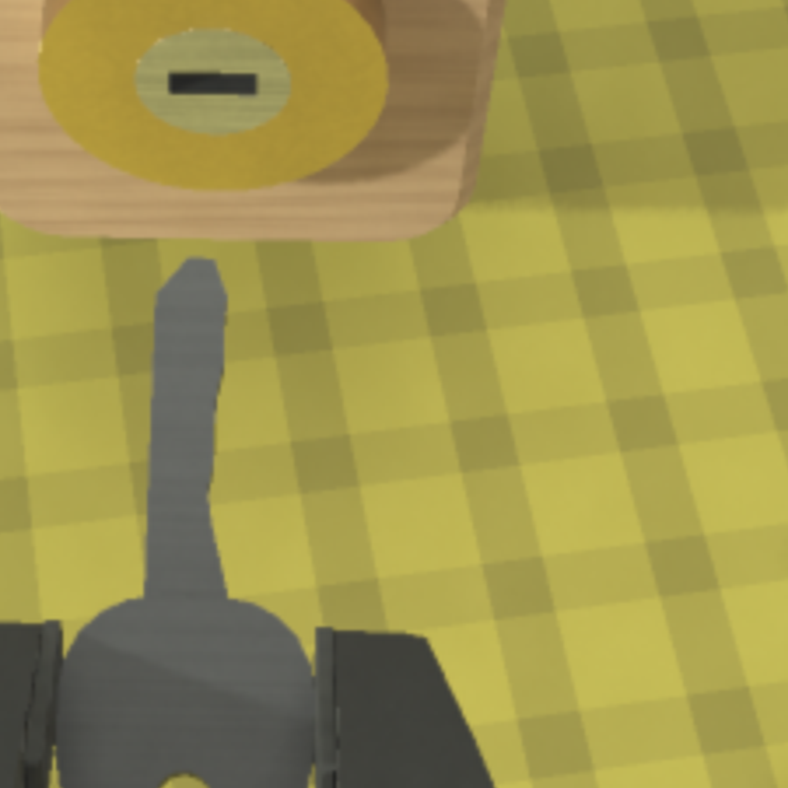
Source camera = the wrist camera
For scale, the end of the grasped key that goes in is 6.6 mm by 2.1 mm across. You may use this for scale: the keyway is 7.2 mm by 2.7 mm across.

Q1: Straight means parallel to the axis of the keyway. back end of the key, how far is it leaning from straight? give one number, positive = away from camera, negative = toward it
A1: +14°
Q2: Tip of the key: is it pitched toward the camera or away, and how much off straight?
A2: Toward, 14°
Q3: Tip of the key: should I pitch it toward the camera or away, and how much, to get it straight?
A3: Away, 14°
